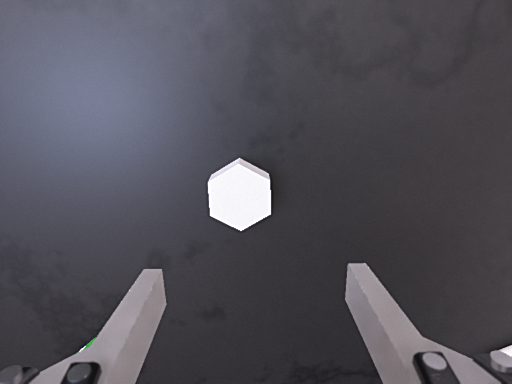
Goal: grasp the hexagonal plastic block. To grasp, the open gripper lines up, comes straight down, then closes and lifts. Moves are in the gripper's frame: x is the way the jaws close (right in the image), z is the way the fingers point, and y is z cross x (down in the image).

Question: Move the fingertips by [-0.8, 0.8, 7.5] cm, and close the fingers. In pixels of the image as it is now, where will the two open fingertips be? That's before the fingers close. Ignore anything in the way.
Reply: [184, 225] and [295, 222]

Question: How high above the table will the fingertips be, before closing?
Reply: 1.9 cm

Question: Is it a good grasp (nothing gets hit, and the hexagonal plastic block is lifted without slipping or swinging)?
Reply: No.

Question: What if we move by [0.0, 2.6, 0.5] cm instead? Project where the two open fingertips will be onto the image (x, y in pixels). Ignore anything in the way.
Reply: [174, 335] and [338, 330]

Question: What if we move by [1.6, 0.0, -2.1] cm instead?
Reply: [198, 327] and [419, 321]

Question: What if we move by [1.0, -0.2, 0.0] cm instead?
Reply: [190, 282] and [372, 277]

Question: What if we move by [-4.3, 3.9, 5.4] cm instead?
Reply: [119, 292] and [238, 288]

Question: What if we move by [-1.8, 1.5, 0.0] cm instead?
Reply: [119, 322] and [295, 317]

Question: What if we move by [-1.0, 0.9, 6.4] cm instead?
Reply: [177, 235] and [295, 232]

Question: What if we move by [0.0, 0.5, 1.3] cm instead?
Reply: [173, 278] and [336, 274]

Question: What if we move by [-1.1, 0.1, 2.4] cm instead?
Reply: [152, 257] and [305, 253]
